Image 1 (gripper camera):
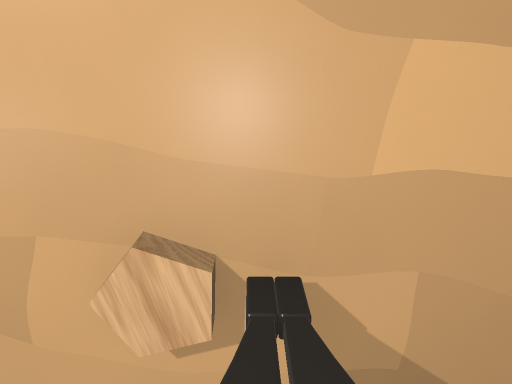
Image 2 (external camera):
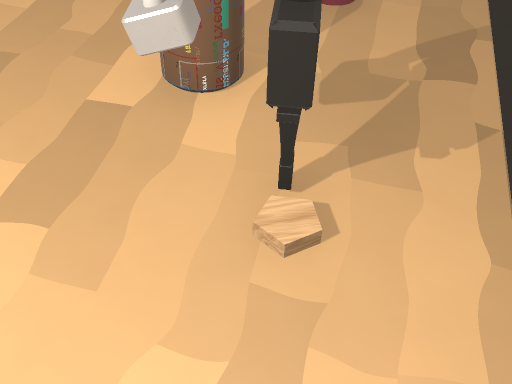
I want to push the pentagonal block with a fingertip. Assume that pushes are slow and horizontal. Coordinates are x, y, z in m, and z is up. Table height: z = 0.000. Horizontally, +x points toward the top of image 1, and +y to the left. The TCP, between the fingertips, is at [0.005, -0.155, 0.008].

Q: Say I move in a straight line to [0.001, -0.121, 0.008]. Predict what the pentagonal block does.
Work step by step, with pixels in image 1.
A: The push goes from [273, 287] to [179, 296].
In image 1, it goes mostly left.
The center of mass is at [161, 295].
The push's line passes through the center of mass.
Pushing left, through the center of mass, slides it with almost no turn.
Answer: It slides along with almost no turn.

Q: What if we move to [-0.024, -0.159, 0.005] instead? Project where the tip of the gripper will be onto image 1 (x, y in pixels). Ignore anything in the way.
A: [281, 345]
